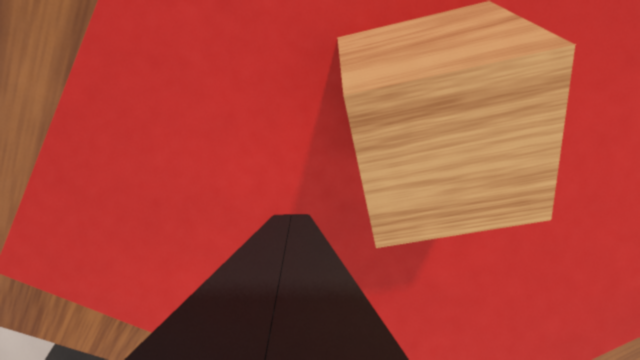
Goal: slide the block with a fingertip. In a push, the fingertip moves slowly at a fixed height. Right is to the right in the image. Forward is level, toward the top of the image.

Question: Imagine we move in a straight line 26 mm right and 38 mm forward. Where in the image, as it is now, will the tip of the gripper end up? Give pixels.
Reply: (407, 83)

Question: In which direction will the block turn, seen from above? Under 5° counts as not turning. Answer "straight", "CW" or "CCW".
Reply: CW
